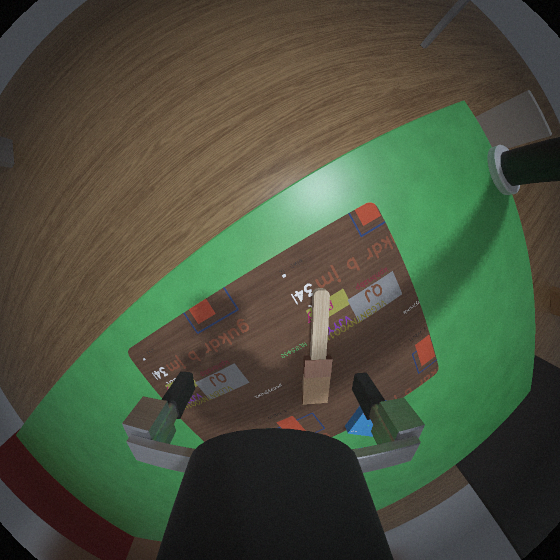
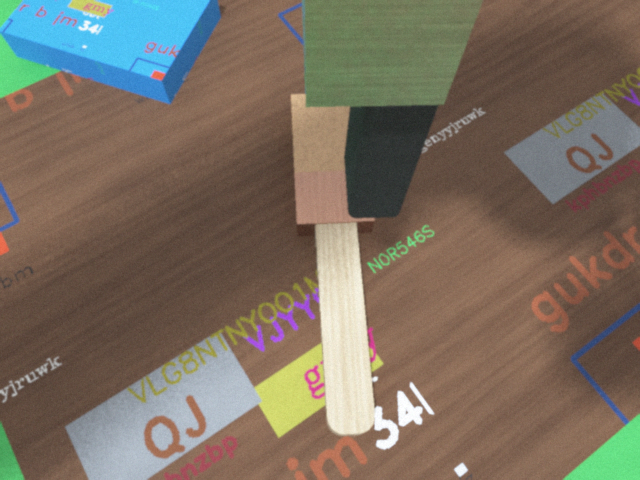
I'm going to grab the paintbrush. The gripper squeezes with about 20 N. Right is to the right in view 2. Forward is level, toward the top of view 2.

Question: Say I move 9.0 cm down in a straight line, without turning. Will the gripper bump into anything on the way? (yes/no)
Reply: no
